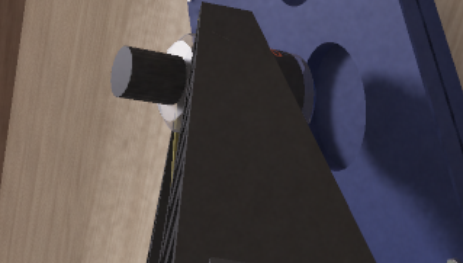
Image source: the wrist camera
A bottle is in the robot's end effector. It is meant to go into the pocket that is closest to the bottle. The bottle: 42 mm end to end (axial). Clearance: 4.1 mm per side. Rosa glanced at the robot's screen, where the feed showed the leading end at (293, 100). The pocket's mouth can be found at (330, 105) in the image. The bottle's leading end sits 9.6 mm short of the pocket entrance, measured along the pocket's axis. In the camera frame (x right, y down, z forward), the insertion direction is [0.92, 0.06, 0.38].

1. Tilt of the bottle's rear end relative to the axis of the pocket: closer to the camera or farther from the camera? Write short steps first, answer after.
If it were straight, the bottle would be seen about 62° from end-on
It's seen about 55° from end-on
Its rear end leans 62 - 55 = 7° closer to the camera, so its leading end points farther from the camera
Final answer: closer

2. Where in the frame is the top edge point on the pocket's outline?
(327, 42)

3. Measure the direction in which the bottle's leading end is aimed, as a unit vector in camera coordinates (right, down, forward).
[0.86, 0.23, 0.45]

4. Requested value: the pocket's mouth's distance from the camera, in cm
18.5 cm

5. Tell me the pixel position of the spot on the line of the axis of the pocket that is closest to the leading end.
(293, 106)

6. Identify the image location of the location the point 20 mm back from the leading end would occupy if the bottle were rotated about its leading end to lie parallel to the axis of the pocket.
(209, 102)

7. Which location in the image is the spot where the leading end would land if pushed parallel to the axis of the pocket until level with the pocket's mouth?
(330, 99)

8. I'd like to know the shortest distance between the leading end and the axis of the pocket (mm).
1.3
